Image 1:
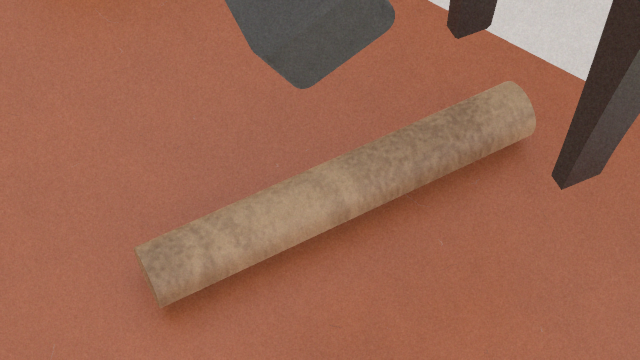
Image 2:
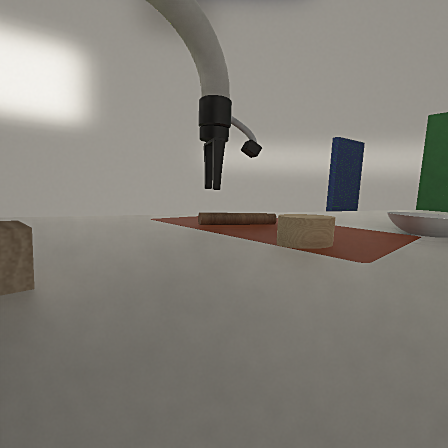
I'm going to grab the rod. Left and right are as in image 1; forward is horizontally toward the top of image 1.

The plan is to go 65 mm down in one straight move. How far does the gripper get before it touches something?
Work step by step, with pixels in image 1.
Path of the gripper's tip: (518, 98) to (487, 196)
Height above the table: 70 mm to 6 mm
After 47 mm, a finger hits the rod at (467, 106).
Answer: About 47 mm
